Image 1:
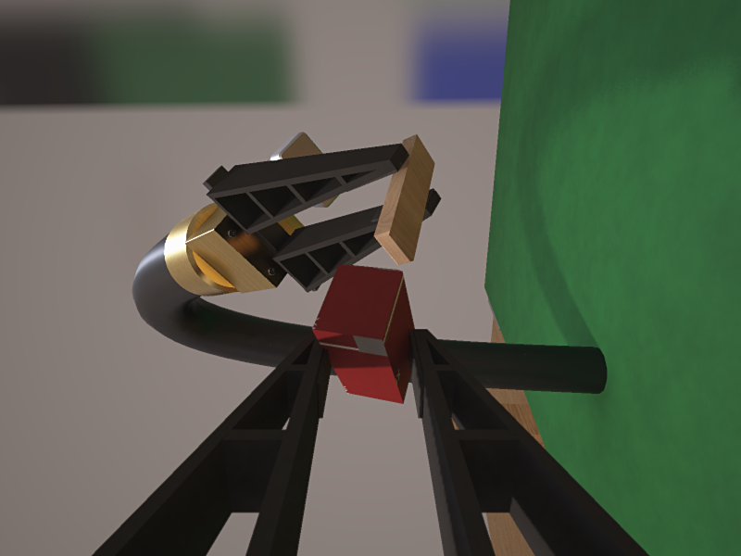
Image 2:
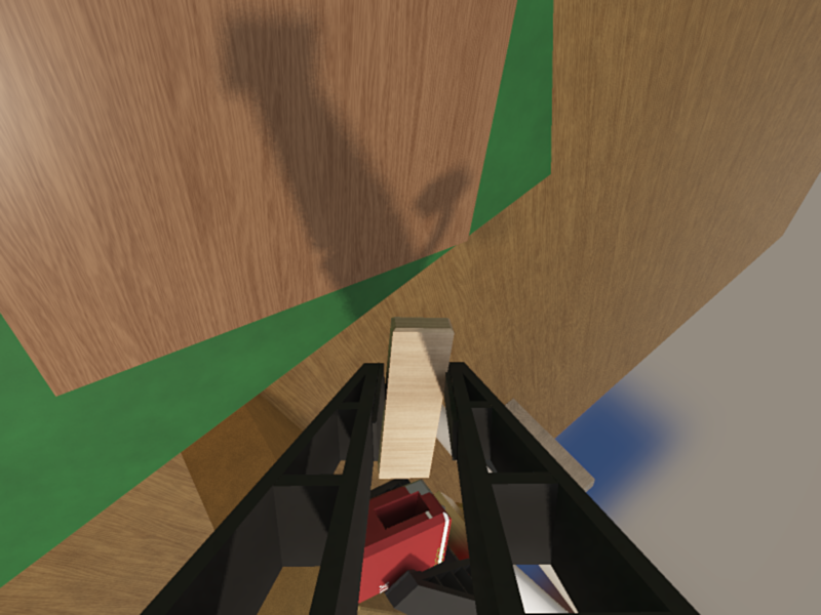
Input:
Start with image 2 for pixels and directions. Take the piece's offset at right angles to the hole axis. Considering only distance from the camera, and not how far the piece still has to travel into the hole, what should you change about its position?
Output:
Move it farther from the camera

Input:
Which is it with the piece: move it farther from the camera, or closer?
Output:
Move it farther from the camera, 1 mm.

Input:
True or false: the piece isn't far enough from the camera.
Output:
True

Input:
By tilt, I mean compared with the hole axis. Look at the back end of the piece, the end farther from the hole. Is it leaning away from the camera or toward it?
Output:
Toward it

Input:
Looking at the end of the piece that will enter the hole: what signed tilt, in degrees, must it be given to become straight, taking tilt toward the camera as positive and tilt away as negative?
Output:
4°

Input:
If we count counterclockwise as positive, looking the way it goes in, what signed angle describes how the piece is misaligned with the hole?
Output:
-24°

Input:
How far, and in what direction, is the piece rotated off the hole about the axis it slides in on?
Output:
24 degrees clockwise

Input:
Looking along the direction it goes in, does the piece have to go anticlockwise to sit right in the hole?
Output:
Yes

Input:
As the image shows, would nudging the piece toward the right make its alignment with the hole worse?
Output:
No

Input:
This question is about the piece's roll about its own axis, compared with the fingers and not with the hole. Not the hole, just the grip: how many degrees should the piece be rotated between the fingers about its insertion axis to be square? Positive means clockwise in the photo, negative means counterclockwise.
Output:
6°

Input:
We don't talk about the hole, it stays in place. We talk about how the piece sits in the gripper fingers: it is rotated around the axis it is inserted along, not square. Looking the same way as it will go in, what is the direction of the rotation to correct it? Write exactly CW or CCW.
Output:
CW

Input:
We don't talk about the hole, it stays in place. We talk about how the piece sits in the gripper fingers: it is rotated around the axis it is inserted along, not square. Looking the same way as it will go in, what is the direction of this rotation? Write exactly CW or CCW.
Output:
CCW
